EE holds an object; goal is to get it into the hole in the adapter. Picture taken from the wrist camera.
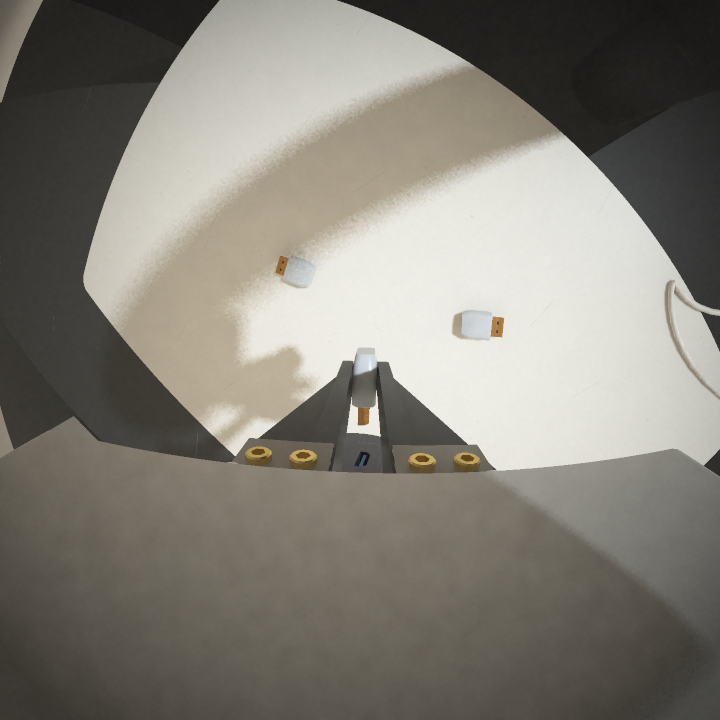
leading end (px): [363, 419]
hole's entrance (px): [362, 459]
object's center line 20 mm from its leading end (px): [365, 375]
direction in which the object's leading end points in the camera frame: [-0.02, 0.98, 0.21]
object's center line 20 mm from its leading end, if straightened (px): [366, 374]
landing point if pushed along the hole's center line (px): [362, 451]
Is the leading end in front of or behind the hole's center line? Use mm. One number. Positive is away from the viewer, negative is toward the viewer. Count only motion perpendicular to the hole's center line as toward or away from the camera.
7.5
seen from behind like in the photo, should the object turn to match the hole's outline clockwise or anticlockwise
clockwise
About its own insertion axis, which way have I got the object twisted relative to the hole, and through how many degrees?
Counterclockwise, through 8 degrees.
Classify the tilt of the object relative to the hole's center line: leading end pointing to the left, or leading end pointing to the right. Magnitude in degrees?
1° right
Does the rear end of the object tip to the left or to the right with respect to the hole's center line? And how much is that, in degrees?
1° left
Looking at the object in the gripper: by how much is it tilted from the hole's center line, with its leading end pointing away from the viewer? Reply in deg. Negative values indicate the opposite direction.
2
